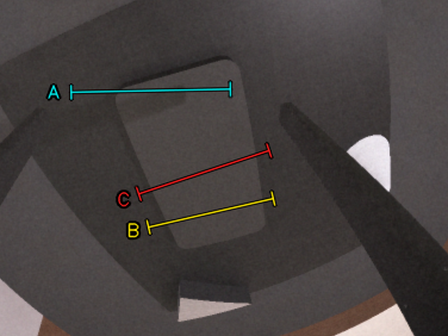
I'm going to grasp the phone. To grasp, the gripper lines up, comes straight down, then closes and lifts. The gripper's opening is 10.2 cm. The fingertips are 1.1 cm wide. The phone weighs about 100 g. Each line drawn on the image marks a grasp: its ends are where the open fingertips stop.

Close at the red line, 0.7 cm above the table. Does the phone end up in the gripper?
Yes.
